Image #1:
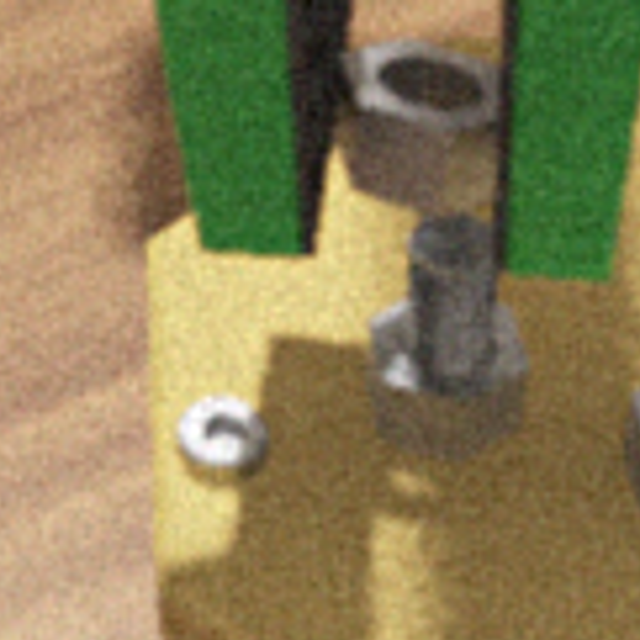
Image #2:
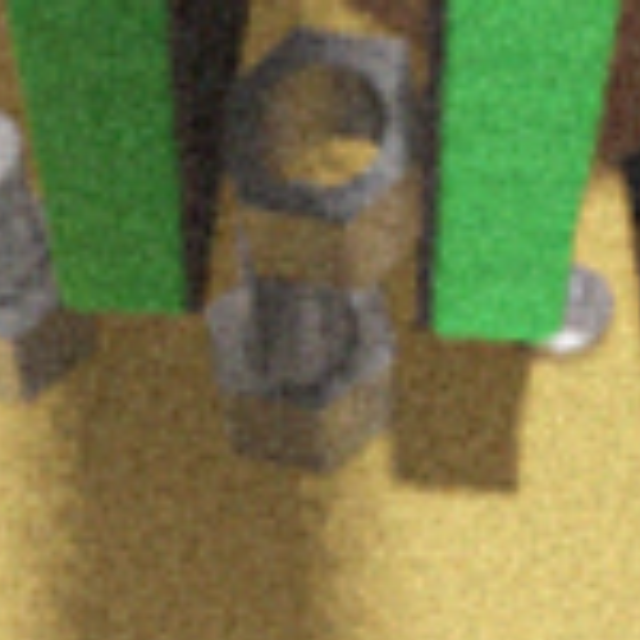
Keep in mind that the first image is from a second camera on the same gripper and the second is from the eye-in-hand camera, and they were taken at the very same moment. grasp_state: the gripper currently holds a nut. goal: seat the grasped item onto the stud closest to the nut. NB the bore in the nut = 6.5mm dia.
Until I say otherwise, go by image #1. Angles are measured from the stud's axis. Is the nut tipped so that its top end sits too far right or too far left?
right
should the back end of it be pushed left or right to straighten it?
left
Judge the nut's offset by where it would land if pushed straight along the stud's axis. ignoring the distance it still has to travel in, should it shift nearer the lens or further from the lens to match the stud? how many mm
nearer the lens, 1.7 mm
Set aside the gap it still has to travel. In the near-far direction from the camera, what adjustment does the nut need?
Move it nearer the camera.
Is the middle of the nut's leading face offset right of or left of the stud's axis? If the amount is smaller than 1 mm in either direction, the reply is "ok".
left
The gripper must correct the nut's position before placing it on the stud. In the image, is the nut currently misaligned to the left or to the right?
To the left
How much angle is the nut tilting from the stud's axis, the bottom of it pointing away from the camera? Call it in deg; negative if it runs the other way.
-9
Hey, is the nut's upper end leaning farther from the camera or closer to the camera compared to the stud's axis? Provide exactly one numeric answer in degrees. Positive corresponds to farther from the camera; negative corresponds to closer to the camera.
9
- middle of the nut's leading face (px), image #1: (417, 174)
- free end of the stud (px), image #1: (455, 240)
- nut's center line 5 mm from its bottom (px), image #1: (430, 85)
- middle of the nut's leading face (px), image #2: (336, 199)
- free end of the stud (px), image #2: (291, 221)
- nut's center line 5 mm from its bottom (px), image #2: (321, 126)
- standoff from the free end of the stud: 2.9 mm
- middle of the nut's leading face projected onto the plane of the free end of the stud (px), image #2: (339, 247)
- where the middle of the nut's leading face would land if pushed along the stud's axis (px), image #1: (415, 219)
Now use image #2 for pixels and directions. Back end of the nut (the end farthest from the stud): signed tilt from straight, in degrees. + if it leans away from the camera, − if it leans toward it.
-9°
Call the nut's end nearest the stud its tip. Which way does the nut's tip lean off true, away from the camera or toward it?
Away
